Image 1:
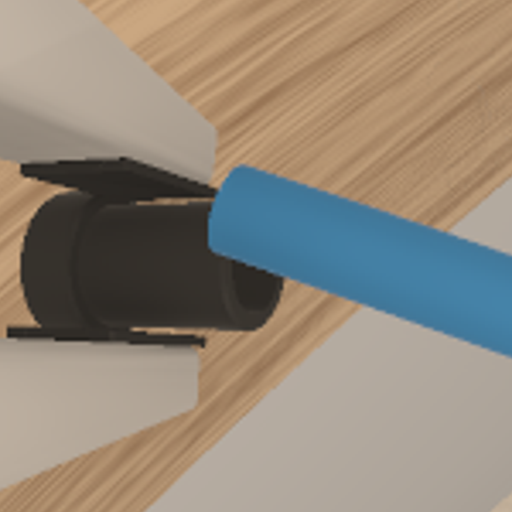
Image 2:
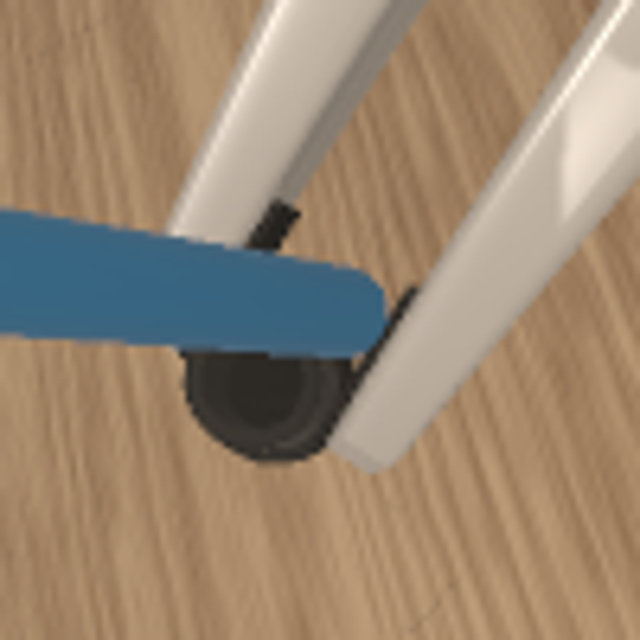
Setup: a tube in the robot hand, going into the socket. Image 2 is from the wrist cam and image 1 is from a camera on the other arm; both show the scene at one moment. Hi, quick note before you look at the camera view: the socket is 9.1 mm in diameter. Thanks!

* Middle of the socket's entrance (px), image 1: (256, 266)
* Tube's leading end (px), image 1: (230, 208)
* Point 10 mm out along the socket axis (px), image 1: (351, 268)
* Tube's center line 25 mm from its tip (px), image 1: (501, 303)
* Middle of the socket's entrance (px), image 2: (251, 380)
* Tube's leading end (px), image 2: (345, 312)
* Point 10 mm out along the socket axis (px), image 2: (236, 376)
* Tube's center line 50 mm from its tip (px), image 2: (21, 274)
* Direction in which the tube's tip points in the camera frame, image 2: [0.29, -0.04, 0.96]
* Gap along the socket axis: 2 mm
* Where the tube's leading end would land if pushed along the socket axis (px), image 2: (347, 314)
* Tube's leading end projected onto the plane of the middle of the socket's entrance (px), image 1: (208, 209)
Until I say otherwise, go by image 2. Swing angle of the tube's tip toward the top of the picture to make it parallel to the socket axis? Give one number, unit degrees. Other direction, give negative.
0
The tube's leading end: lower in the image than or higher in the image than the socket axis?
Higher
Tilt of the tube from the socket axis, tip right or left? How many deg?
Right, 20°
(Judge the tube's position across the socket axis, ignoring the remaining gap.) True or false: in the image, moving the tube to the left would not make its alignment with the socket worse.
True
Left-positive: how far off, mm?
-8 mm
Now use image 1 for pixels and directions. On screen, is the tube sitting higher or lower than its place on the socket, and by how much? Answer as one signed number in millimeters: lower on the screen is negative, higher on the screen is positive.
+5 mm
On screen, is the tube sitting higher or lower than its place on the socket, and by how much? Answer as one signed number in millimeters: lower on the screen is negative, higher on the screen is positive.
+5 mm
